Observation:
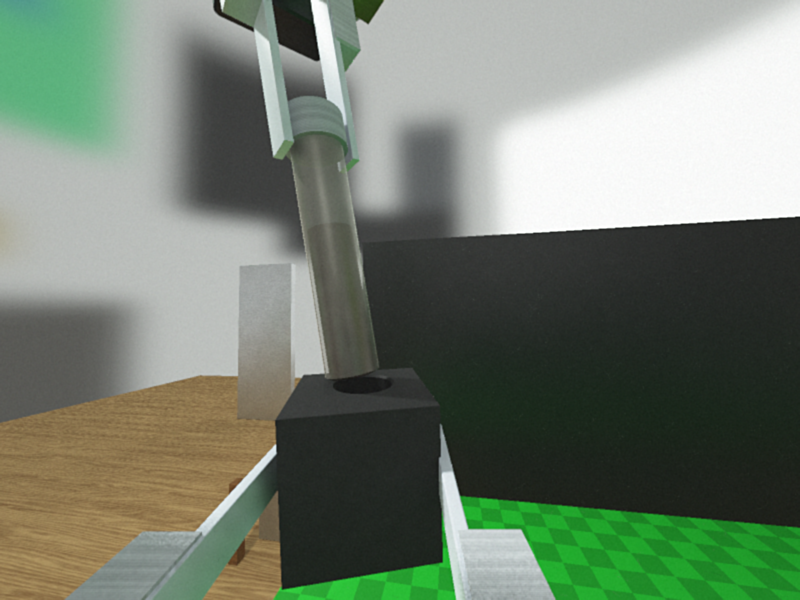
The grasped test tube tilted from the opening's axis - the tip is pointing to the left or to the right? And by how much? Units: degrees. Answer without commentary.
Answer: right, 8°
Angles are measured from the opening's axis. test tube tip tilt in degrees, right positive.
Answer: 8
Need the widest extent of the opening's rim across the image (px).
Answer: 57 px
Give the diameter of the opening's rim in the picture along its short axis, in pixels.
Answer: 18 px
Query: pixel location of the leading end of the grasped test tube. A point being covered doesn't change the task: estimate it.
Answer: (353, 374)
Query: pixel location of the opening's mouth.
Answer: (363, 383)
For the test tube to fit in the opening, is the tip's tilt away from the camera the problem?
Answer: No
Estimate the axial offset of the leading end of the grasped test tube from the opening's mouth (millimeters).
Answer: 3.7 mm
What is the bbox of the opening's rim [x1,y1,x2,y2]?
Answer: [335, 375, 392, 393]
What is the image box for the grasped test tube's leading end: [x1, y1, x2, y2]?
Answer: [328, 368, 376, 380]
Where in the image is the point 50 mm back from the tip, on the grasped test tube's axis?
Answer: (333, 254)
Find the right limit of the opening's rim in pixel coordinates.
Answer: (391, 381)
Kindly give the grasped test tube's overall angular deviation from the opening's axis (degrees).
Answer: 10°
